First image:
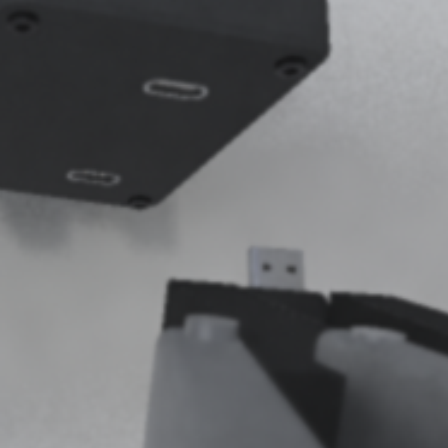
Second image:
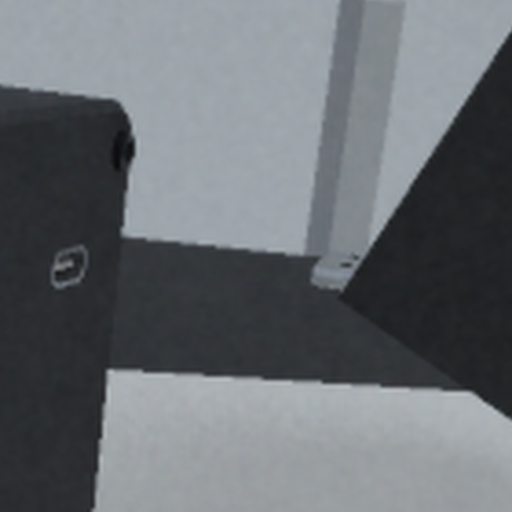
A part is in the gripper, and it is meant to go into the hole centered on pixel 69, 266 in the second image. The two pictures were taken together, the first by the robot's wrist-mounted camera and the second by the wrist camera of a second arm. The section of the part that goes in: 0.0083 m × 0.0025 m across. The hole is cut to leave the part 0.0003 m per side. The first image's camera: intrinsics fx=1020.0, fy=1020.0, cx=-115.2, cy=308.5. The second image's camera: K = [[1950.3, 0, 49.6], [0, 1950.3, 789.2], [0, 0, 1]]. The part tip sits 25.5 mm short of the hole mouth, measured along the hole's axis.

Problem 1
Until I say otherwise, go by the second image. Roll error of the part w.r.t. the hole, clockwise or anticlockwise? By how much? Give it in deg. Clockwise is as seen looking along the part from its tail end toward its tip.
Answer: Anticlockwise, 8 deg
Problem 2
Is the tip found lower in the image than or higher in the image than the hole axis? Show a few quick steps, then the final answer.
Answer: Tip at (321, 267), hole at (69, 266)
Gap along the axis ≈ 25.5 mm
Pushed straight in, it lands at (116, 236)
Its miss has a component of 37.4 px toward the top of the picture
Scale that way ≈ 8.88 px/mm
Offset = 37.4 / 8.88 = 4.2 mm
=> Higher
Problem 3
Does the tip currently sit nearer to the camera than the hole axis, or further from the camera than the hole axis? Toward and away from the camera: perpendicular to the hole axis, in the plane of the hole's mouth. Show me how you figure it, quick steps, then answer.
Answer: The second image: tip at (321, 267), hole at (69, 266)
The first image: tip at (275, 250), hole at (175, 89)
Let g be the gap along the axis, d the offset away from the second image's camera, and s the offset downward in the second image
s ≈ -4.2 mm
In the second image it looks 28.8 mm out along the axis: 0.93 g + 0.36 d = 28.8
In the first image it looks 14.0 mm across the axis (right is positive): 0.83 d - 0.56 s = 14.0
Solving: g = 25.5 mm, d = 14.0 mm
=> Further
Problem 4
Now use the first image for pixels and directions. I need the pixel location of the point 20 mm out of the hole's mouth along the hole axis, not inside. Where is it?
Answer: (177, 208)
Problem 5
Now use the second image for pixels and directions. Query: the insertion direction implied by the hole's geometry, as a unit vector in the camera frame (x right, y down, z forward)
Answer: [-0.92, -0.23, 0.32]
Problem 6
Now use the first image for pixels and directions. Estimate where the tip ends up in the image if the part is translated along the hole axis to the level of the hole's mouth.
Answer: (268, 97)
